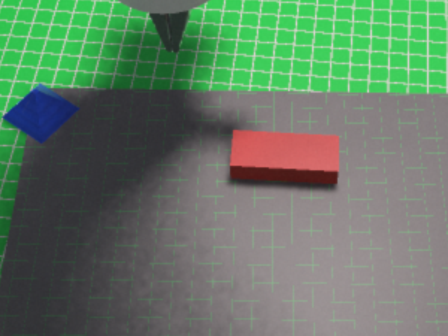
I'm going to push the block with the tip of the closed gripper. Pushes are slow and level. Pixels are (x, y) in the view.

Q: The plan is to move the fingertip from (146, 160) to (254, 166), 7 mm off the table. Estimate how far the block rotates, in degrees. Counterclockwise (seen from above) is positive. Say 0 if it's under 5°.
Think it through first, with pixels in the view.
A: In the view, it goes mostly right.
The center of mass is at (284, 156).
The push's line passes below the center of mass.
Pushing right, below the center of mass, turns it counterclockwise.
Answer: 6
